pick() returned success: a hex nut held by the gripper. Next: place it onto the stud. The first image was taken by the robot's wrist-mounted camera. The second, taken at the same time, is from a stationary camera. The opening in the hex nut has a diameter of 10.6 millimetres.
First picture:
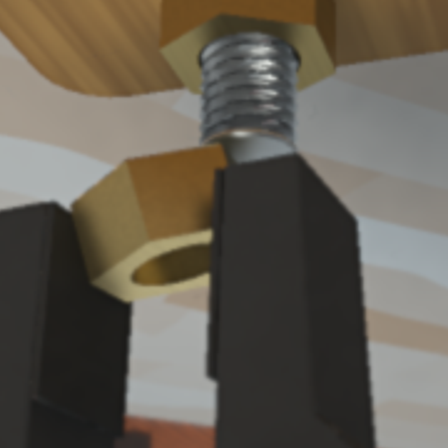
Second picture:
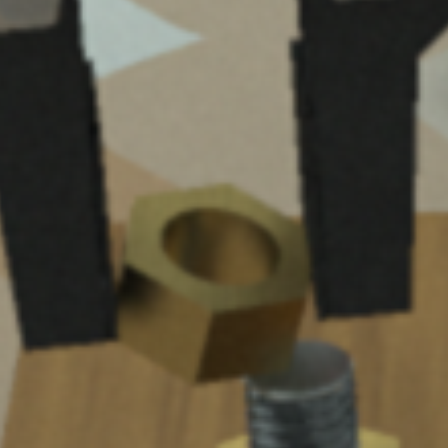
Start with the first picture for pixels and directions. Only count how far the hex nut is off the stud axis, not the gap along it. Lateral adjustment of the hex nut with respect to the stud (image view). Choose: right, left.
Right
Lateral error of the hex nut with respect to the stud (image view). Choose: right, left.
Left
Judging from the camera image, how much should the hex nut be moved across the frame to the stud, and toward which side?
9 mm toward the right
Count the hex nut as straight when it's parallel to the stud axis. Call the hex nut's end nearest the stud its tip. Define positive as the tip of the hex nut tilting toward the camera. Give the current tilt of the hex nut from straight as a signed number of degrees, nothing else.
2
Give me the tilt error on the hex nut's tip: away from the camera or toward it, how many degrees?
Toward the camera, 2°
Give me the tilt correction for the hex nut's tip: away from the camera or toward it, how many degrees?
Away from the camera, 2°
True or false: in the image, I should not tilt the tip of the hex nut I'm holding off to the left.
True
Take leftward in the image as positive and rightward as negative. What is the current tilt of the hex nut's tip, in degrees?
17°
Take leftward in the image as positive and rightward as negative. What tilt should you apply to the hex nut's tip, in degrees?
-17°
